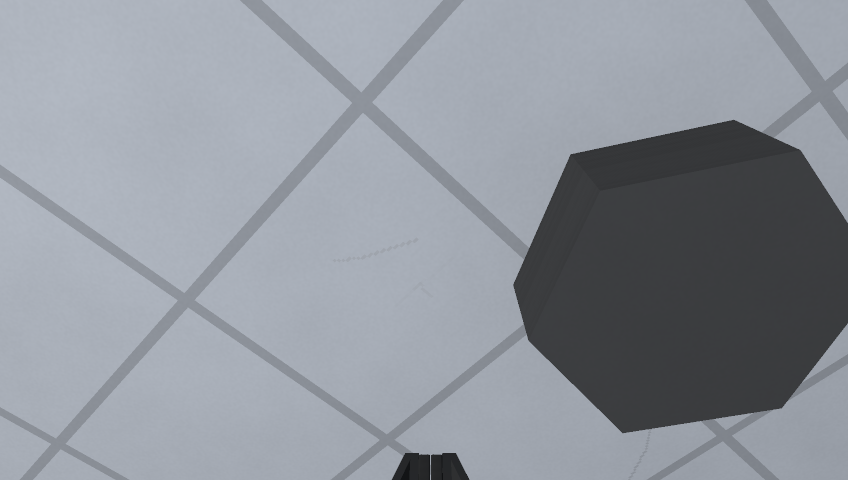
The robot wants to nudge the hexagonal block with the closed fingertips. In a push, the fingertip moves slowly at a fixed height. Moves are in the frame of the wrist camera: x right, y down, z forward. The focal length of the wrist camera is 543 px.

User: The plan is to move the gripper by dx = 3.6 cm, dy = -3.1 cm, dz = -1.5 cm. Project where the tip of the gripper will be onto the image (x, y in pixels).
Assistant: (628, 331)

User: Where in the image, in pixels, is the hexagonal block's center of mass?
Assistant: (676, 281)

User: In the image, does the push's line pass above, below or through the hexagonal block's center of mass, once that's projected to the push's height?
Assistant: Through it

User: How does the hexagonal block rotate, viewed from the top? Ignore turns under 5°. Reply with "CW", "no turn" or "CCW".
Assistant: no turn
